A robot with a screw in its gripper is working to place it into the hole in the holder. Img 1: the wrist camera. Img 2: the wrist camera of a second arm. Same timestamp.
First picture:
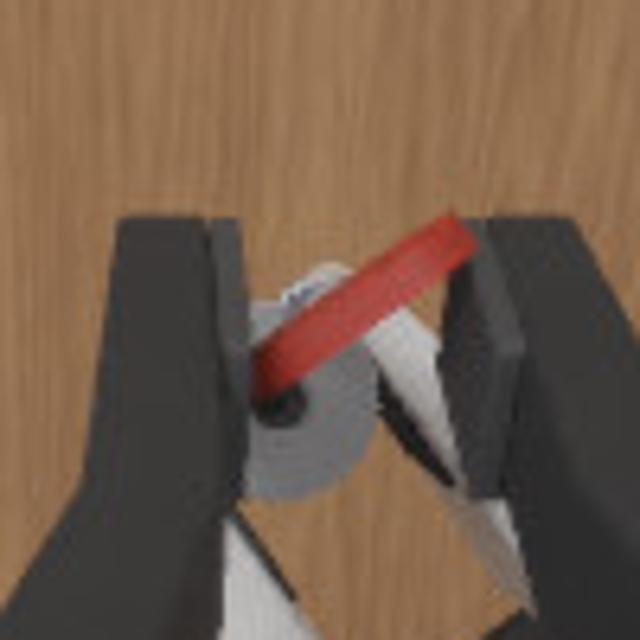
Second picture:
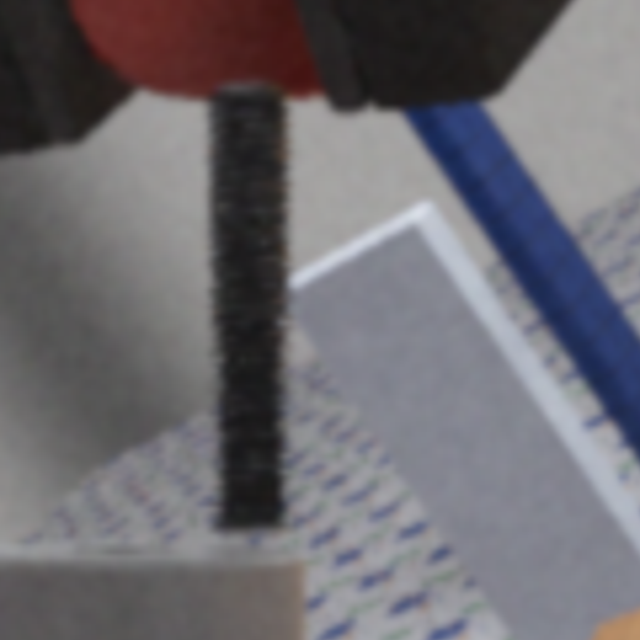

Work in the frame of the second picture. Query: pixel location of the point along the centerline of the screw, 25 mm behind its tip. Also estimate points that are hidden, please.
(247, 76)

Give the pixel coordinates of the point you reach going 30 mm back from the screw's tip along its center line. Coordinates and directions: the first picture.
(349, 306)

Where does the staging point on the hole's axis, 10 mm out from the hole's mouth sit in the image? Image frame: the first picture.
(290, 408)

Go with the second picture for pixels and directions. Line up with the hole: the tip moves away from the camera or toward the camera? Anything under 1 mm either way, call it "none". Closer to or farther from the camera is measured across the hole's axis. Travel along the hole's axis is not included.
Toward

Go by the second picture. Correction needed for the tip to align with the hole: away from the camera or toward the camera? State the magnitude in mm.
Toward, 6 mm

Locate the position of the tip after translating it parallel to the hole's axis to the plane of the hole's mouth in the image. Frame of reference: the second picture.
(252, 544)

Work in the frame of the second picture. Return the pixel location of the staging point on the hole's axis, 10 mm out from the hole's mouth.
(122, 352)

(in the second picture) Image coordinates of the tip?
(252, 533)

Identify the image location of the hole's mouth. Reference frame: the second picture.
(122, 550)

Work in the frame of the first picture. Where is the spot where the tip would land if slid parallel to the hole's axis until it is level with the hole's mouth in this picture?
(304, 306)

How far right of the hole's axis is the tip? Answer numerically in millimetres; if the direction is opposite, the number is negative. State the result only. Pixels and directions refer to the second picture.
7

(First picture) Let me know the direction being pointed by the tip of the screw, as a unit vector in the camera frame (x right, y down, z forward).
[0.00, -0.01, 1.00]

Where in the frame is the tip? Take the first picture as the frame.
(305, 306)

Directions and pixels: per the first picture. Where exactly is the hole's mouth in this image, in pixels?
(279, 401)

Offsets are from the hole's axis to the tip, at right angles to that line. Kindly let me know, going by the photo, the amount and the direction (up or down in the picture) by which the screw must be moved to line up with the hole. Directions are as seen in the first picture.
Down, 9 mm

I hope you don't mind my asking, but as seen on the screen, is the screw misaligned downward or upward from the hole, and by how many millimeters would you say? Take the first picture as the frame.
Upward, 9 mm
